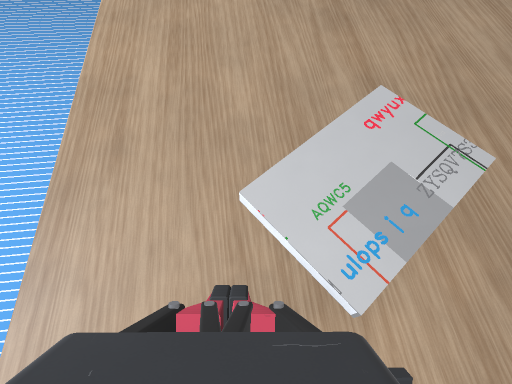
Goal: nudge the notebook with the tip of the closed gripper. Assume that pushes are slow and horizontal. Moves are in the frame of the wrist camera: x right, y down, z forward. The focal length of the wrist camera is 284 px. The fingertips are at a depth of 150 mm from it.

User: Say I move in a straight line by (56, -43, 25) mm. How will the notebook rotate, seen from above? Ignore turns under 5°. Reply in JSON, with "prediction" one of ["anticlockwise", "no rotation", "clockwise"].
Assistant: {"prediction": "no rotation"}

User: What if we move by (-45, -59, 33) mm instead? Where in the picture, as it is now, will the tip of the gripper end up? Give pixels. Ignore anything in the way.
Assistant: (165, 193)
